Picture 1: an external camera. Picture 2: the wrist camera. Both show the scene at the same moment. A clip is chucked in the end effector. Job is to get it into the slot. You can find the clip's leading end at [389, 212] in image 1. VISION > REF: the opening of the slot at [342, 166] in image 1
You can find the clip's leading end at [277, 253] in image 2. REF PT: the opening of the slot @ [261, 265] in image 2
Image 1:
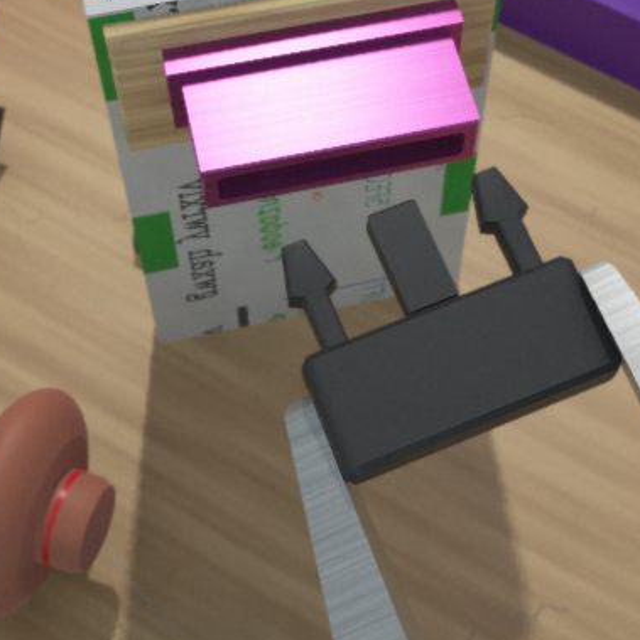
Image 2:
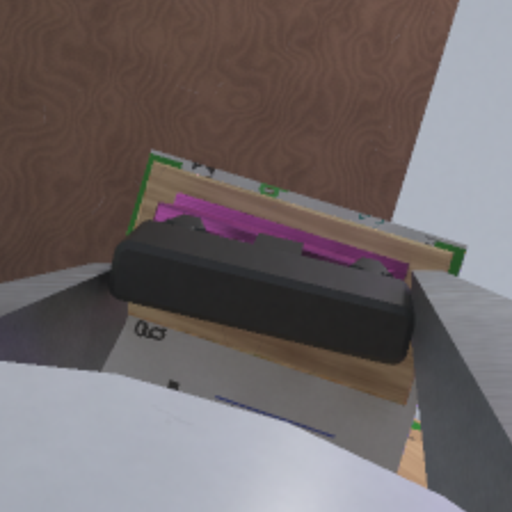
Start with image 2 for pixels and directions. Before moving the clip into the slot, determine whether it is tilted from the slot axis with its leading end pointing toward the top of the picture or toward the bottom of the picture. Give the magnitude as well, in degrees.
up, 12°
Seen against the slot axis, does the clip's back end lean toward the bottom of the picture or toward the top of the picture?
down
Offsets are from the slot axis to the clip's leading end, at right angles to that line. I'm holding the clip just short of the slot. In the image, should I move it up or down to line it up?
down
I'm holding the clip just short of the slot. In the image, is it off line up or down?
up
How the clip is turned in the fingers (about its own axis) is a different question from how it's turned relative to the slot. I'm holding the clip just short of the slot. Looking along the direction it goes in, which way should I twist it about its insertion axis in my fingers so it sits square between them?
Counterclockwise
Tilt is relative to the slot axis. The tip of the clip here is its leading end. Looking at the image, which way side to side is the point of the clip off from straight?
Left
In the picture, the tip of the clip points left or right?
left
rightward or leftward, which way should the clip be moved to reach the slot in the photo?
leftward
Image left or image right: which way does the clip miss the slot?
Image right
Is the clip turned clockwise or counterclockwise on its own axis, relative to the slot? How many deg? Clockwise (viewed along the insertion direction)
counterclockwise, 3°
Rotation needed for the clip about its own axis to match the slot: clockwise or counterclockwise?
clockwise
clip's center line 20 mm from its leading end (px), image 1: [445, 336]
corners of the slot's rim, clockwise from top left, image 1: [216, 178], [465, 131], [462, 154], [219, 200]
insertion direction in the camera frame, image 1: [-0.23, -0.83, 0.51]
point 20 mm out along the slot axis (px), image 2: [235, 266]
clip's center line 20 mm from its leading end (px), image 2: [268, 281]
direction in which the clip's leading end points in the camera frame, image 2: [0.05, -0.21, 0.98]
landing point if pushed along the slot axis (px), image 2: [290, 253]
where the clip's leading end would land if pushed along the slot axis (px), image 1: [370, 148]
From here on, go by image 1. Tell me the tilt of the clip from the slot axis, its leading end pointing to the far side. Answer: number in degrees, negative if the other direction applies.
-11
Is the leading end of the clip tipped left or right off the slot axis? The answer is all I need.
left
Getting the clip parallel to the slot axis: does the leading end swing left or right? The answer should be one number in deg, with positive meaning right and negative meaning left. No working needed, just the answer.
+8
